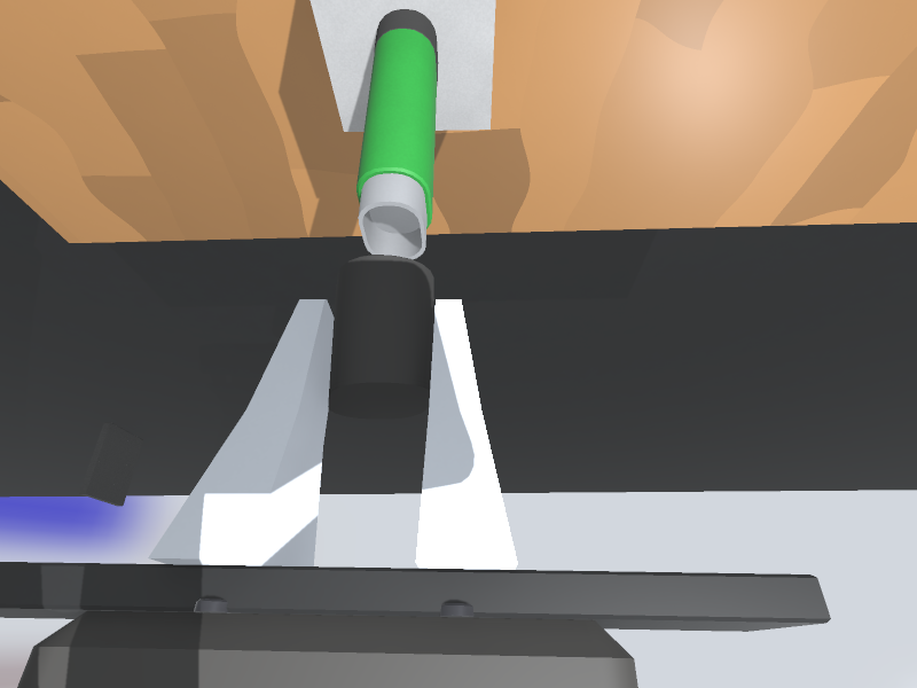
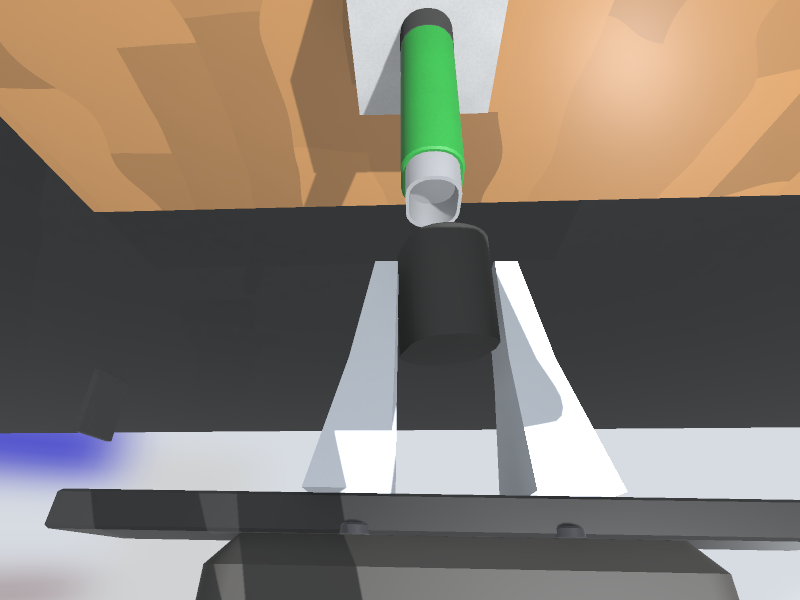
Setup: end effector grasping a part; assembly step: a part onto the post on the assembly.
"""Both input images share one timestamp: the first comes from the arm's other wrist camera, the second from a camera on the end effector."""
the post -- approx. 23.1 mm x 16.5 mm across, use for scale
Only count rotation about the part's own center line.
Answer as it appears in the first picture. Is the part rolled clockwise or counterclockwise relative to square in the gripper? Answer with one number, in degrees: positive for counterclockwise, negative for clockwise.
-17
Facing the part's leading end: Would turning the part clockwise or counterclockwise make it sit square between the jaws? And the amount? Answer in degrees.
Clockwise, 17 degrees
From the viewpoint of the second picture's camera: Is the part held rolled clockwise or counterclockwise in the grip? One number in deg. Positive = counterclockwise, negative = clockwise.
-17
